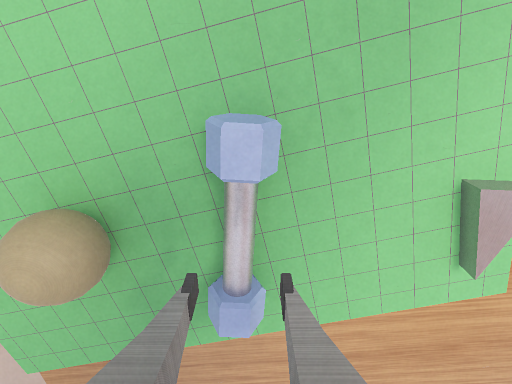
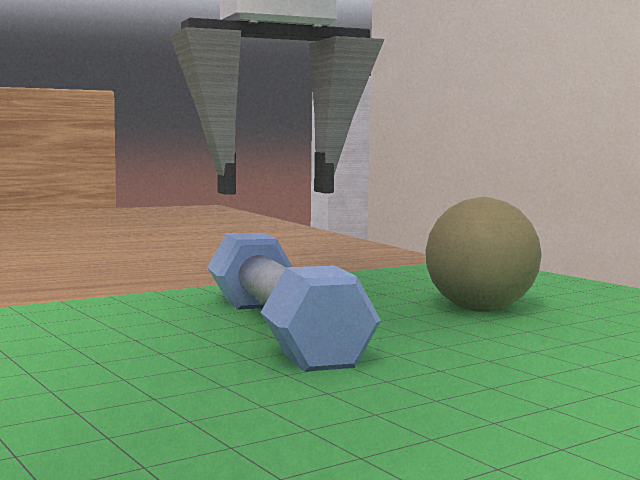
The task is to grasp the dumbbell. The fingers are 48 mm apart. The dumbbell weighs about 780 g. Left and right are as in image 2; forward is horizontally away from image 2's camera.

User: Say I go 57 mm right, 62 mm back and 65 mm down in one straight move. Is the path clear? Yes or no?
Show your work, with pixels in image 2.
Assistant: Path of the gripper's tip: [276, 192] to [389, 343]
Height above the table: 74 mm to 8 mm
After 57 mm, a finger hits the dumbbell at [287, 272].
Answer: No
